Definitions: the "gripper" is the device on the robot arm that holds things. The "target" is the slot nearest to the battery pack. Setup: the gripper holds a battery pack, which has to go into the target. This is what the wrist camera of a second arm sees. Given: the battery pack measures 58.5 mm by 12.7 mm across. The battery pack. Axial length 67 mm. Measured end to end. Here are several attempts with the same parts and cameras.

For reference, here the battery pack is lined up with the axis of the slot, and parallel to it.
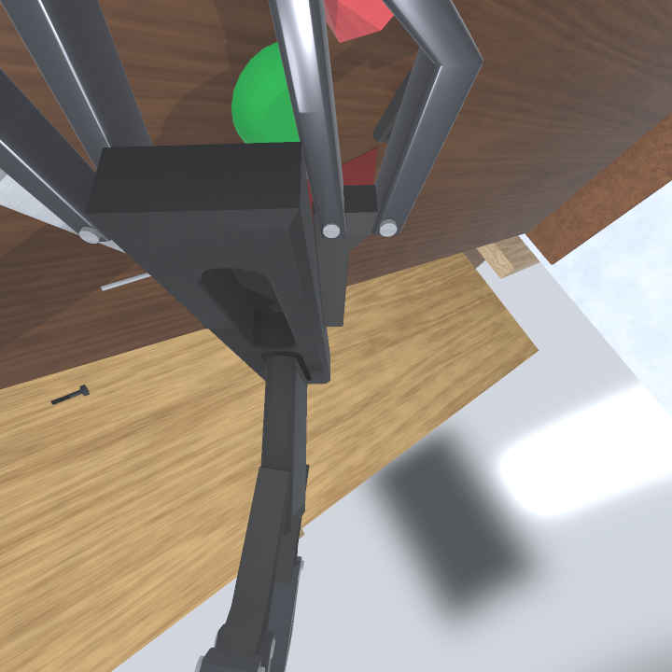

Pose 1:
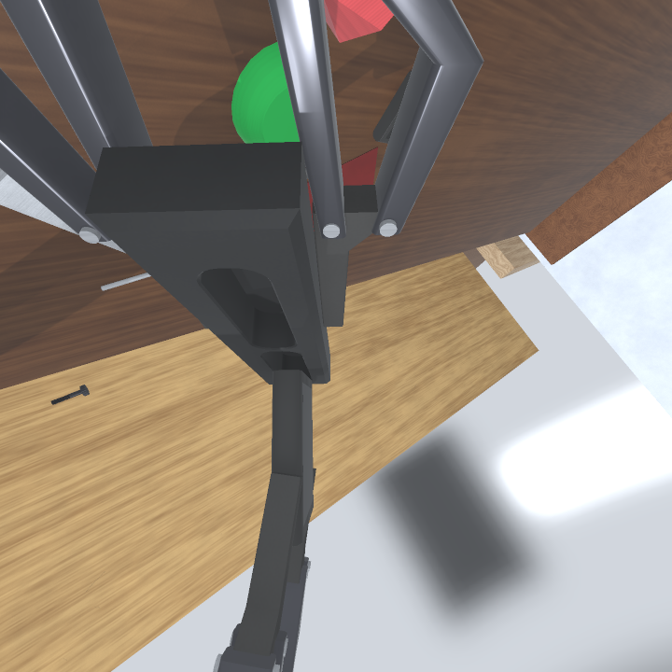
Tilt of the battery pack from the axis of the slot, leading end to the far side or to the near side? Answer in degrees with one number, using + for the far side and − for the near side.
-6
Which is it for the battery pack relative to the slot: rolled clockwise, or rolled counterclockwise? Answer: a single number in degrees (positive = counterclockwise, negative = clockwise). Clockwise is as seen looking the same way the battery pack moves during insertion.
0
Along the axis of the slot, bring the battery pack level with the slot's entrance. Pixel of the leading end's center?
(295, 369)
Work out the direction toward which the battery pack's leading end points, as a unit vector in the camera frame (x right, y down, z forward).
[-0.03, -0.98, 0.21]
